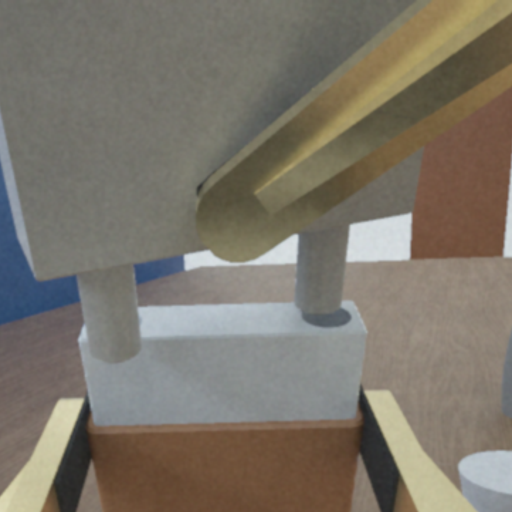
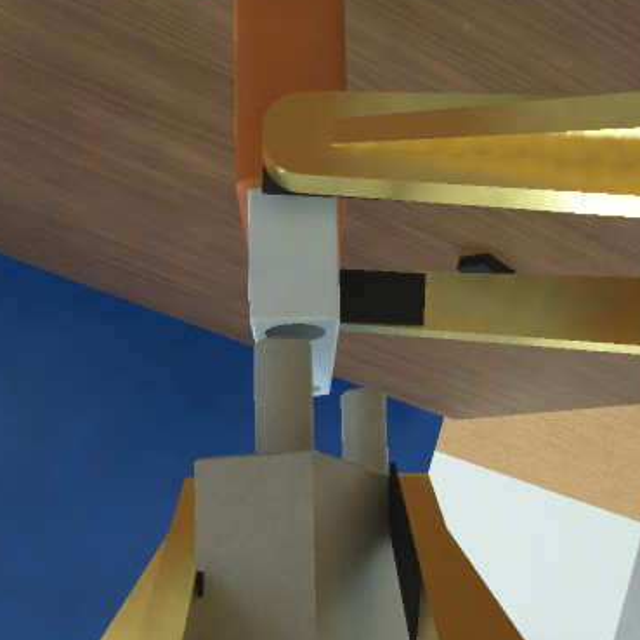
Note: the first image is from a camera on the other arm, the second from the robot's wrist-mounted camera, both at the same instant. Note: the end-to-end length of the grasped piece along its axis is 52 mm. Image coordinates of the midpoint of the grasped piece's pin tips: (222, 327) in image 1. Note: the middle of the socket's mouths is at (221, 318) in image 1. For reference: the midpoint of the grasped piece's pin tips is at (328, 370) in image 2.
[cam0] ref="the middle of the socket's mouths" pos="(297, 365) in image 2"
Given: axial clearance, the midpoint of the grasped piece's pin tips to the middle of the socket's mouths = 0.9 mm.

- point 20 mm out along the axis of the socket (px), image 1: (218, 190)
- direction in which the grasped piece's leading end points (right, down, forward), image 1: [0.03, 0.81, 0.59]
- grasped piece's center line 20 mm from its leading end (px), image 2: (331, 503)
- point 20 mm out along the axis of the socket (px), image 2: (299, 498)
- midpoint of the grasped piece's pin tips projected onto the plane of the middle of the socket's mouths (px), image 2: (328, 364)
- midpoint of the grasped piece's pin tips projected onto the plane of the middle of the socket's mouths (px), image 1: (222, 333)
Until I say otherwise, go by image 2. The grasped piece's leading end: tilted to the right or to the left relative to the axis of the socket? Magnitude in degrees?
0 degrees
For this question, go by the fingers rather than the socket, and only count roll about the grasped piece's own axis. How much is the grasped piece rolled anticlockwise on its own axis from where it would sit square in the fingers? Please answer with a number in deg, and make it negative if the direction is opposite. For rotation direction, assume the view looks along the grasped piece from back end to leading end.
22
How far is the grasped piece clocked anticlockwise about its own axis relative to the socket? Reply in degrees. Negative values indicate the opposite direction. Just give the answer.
22
